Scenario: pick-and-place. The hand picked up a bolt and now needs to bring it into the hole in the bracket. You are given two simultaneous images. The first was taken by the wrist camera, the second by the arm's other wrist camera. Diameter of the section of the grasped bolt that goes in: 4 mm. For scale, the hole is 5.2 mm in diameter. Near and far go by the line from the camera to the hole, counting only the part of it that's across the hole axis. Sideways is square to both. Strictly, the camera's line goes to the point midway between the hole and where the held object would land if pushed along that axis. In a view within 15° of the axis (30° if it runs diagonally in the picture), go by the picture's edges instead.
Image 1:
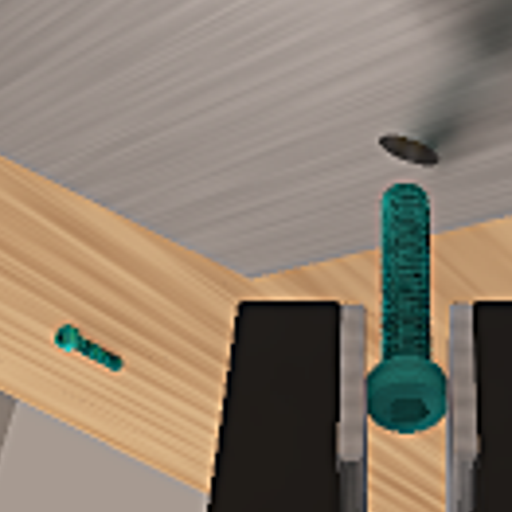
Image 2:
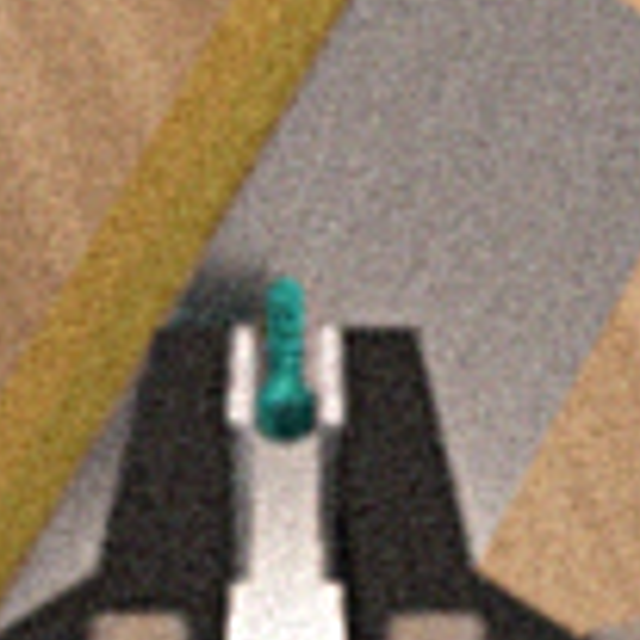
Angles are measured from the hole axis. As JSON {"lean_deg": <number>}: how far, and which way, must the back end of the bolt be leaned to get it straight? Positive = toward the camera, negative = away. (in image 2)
{"lean_deg": -6.1}
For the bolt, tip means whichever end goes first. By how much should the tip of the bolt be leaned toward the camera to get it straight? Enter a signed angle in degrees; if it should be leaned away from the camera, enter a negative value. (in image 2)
6.1°
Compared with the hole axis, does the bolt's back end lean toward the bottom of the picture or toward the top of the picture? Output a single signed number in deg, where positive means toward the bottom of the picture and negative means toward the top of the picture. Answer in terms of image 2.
30.7
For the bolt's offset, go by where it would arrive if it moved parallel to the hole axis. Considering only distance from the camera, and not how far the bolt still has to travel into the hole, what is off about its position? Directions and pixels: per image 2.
It is too close to the camera
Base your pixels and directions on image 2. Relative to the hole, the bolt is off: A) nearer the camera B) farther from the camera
A
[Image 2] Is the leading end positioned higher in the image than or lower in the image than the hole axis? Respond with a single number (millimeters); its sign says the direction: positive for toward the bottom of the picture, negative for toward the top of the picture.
-3.8
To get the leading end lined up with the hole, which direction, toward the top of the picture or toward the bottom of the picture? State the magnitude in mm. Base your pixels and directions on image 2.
down, 3.8 mm
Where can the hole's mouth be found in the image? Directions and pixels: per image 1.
(409, 150)
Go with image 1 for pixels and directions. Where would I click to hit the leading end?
(405, 198)
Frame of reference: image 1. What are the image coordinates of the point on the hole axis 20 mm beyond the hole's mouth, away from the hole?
(329, 375)
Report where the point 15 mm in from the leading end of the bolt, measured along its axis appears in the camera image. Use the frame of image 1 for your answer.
(406, 333)
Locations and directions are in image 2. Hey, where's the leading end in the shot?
(285, 291)
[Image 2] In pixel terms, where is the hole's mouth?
(282, 327)
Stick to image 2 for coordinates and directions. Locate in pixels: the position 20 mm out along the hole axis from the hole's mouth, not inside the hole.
(348, 357)
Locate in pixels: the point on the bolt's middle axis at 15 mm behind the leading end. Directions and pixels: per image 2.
(285, 372)
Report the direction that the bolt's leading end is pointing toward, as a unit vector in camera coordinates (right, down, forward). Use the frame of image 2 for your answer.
[0.00, -0.47, 0.88]
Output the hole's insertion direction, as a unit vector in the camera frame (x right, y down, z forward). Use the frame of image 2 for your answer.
[-0.32, -0.04, 0.95]
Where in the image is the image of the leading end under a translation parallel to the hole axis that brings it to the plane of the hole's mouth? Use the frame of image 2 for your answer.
(278, 289)
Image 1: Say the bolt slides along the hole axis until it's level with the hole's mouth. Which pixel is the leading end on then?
(414, 171)
